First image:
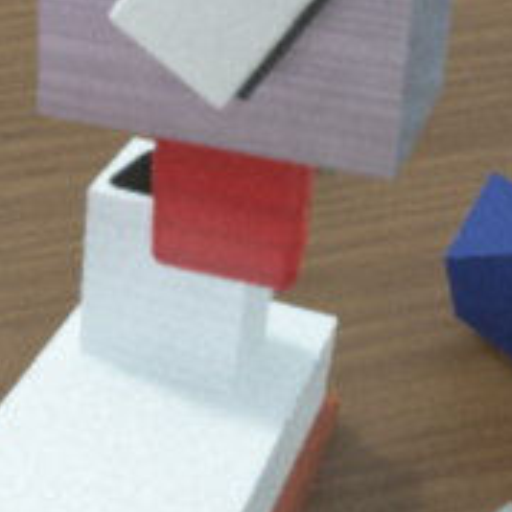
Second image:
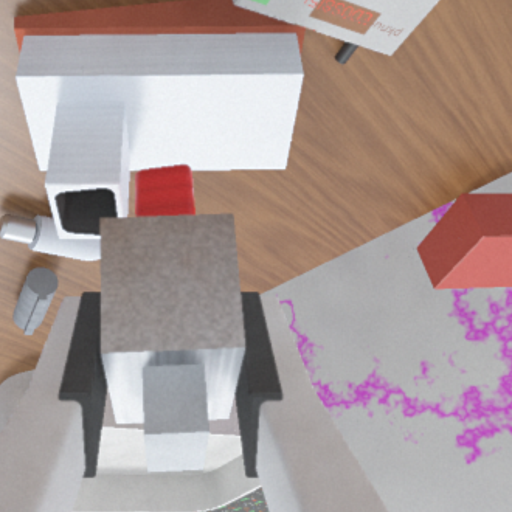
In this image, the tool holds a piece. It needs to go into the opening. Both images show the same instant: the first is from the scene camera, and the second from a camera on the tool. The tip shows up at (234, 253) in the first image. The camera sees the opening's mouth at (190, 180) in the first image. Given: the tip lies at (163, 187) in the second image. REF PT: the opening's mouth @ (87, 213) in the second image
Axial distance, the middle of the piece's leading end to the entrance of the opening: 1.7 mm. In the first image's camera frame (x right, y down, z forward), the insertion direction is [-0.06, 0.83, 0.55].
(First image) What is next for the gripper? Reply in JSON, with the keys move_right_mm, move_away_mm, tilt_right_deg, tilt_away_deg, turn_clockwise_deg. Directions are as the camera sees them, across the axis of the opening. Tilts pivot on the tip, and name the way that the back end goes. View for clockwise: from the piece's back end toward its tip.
{"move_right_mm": -7.4, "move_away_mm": 23.3, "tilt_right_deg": 3, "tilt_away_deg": 2, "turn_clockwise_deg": -1}
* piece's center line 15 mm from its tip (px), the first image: (240, 155)
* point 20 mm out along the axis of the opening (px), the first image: (203, 55)
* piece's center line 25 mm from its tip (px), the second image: (167, 276)
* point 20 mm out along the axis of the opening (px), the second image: (81, 278)
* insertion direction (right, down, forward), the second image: [0.00, -0.79, 0.62]
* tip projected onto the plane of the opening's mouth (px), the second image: (163, 182)
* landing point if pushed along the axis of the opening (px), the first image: (233, 263)
